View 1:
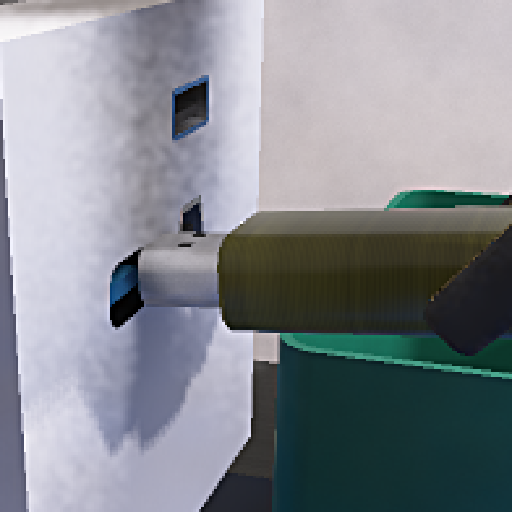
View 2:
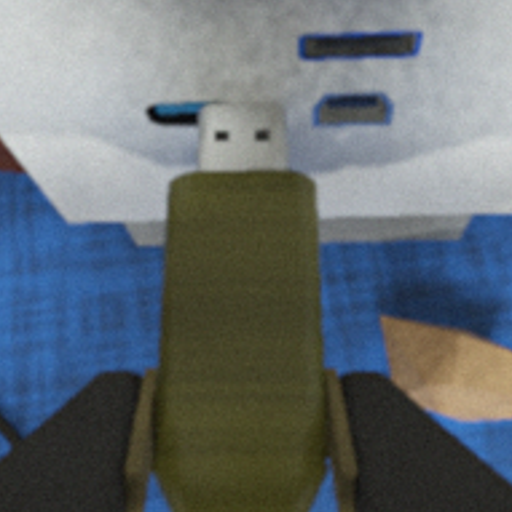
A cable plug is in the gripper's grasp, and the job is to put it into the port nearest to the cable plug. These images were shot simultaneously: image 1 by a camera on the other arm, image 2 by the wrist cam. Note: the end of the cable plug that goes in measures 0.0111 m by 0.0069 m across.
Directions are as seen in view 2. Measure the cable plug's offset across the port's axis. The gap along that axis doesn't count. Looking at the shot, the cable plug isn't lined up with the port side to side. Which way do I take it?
Left
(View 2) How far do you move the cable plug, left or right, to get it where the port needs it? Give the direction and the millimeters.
7 mm left
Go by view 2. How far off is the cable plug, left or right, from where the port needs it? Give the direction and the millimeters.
7 mm right
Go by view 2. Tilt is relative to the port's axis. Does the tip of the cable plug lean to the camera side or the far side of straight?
It leans to the far side, by 5°.
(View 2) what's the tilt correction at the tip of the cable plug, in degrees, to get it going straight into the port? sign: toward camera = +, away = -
+5°
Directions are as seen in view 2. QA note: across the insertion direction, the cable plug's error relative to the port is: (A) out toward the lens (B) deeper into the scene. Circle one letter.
A
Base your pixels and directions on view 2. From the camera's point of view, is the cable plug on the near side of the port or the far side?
The near side.
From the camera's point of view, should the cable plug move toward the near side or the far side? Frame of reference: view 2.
Toward the far side.
